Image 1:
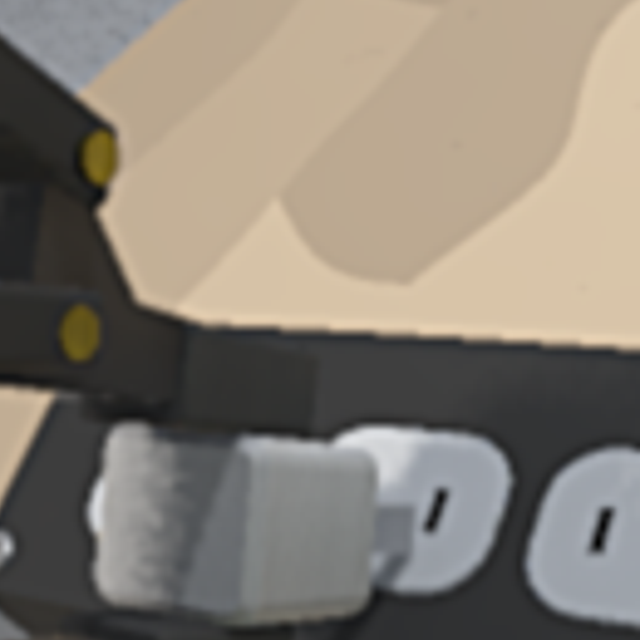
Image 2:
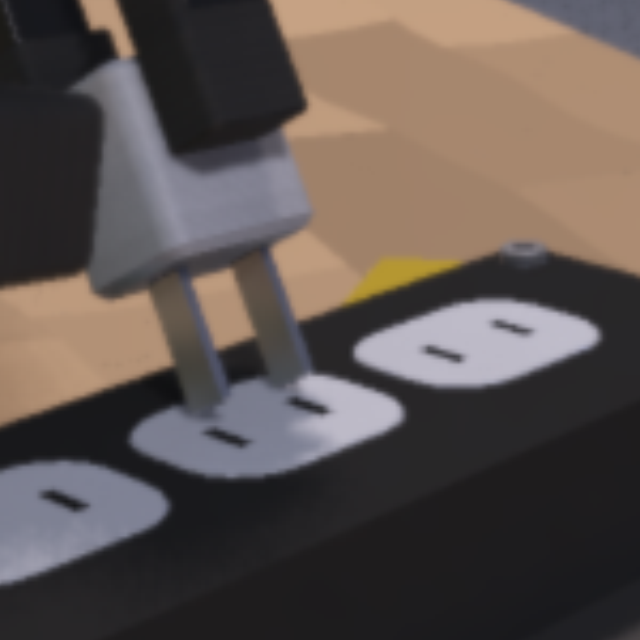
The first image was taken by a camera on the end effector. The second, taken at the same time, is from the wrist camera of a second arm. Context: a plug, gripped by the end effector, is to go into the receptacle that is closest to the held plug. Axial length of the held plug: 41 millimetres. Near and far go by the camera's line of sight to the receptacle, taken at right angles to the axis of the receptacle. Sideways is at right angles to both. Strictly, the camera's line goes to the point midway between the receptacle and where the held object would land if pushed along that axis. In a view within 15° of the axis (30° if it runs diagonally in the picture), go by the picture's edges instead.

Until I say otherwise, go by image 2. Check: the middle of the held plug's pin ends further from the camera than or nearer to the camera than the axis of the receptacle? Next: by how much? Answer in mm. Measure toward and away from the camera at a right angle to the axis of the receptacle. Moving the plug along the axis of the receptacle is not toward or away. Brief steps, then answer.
Image 2: leading end at (254, 395), receptacle at (268, 421)
Image 1: leading end at (369, 523), receptacle at (393, 505)
Let g be the gap along the axis, d the offset away from image 2's camera, and s the offset to the right in image 2
s ≈ -1.5 mm
In image 2 it looks 3.1 mm out along the axis: 0.93 g + 0.36 d = 3.1
In image 1 it looks -4.0 mm across the axis (right is positive): -1.0 d = -4.0
Solving: g = 1.8 mm, d = 4.0 mm
Answer: 4.0 mm further
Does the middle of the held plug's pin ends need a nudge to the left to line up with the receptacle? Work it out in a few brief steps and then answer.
Leading end at (254, 395), receptacle at (268, 421)
Gap along the axis ≈ 1.8 mm
Pushed straight in, it lands at (254, 409)
Its miss has a component of 13.1 px to the left
Scale that way ≈ 8.64 px/mm
Offset = 13.1 / 8.64 = 1.5 mm
Answer: No
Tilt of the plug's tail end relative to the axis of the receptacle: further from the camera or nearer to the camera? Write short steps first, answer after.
If it were straight, the plug would be seen about 69° from end-on
It's seen about 94° from end-on
Its tail end leans 94 - 69 = 25° further from the camera, so its leading end points nearer to the camera
Answer: Further
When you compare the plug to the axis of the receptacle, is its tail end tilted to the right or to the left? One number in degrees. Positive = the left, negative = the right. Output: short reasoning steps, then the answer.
Leading end at (254, 395)
30 mm back along its center line: (170, 158)
If it were straight, that would be at (248, 147)
The difference has a component of 79.8 px to the left
At about 8.6 px/mm, that's 79.8 / 8.6 = 9.3 mm
Its tail end leans asin(9.3 / 30) = 18° that way, so its leading end points to the right
Answer: 18
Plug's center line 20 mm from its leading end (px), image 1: (283, 523)
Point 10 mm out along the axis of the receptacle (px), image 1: (366, 465)
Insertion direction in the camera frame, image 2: [0.00, 0.98, 0.17]
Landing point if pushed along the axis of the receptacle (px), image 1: (374, 529)
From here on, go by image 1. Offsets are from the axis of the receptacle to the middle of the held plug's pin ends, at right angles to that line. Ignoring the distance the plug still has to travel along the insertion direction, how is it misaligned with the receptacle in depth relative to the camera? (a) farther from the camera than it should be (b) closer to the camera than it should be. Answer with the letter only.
b
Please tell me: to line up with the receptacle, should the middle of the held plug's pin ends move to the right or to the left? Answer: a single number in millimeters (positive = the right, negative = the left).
4.0
